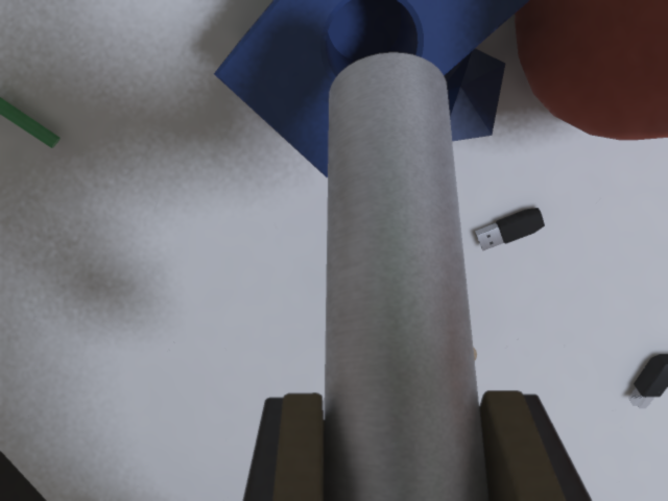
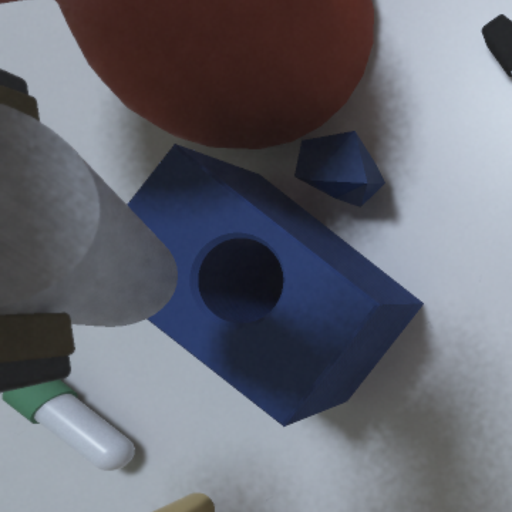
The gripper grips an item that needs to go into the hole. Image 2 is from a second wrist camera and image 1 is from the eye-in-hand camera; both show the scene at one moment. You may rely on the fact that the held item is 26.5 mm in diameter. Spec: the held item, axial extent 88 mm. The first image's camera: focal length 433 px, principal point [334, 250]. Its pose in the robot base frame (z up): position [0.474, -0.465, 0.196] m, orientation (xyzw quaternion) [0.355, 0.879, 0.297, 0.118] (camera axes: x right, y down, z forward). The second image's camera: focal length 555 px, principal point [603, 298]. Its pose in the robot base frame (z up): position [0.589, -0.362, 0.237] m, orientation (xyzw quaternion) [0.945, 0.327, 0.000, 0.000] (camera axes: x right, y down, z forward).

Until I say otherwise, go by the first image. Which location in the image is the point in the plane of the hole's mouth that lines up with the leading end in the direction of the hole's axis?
[371, 48]
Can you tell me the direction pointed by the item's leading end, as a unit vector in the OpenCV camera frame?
[0.01, -0.94, 0.35]
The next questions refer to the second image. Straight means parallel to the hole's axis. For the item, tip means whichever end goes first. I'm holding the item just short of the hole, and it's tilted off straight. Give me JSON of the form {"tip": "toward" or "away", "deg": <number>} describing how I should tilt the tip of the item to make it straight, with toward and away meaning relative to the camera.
{"tip": "toward", "deg": 32}
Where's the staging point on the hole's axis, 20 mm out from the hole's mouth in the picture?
[194, 278]
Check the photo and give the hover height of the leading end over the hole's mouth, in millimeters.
48.4 mm
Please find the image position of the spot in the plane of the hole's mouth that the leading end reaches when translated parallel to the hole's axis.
[238, 280]
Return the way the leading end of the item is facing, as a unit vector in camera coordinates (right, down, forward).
[-0.53, 0.06, 0.84]
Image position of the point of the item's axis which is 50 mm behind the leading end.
[51, 247]
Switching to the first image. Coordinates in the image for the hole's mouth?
[371, 47]
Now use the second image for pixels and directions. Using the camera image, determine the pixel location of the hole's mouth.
[237, 280]
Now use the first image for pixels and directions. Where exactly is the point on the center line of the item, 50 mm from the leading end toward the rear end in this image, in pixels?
[396, 315]
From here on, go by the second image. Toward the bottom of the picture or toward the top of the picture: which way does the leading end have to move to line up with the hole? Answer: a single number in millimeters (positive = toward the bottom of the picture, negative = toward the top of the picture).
-0.1
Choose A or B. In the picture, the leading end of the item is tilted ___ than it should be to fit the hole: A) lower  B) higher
A
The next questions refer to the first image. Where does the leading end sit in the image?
[387, 97]
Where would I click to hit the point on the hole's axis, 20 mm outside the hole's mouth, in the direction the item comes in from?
[377, 64]
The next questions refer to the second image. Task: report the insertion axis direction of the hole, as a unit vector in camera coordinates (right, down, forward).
[0.00, 0.00, 1.00]
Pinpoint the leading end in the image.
[112, 274]
